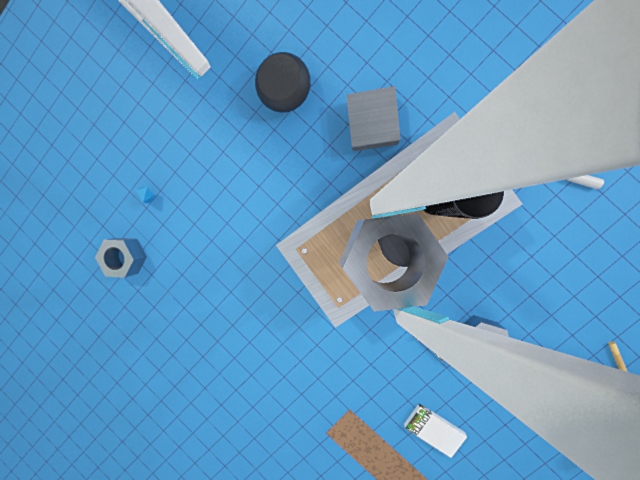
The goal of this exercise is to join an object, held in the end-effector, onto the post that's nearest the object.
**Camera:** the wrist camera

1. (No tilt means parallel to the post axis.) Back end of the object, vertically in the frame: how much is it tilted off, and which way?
3°, up

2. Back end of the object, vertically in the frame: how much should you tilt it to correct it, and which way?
3°, down

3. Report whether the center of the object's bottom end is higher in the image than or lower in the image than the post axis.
Lower

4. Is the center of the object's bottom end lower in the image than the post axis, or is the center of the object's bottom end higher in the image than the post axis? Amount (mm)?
Lower, 6.0 mm

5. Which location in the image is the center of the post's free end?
(404, 244)

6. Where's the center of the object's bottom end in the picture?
(384, 257)

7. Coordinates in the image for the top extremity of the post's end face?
(405, 221)

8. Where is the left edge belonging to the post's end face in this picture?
(382, 243)

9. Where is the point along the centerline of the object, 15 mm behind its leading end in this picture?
(392, 261)

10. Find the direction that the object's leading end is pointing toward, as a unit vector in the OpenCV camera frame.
[-0.03, -0.05, 1.00]

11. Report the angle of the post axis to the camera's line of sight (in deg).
9 deg

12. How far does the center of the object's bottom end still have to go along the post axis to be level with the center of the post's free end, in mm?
Unclear from nearly end-on: probably 0 to 14 mm. A side view would settle it.

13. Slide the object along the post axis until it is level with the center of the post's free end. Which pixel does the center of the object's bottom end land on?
(383, 255)

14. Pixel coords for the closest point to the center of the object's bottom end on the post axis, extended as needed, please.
(406, 245)
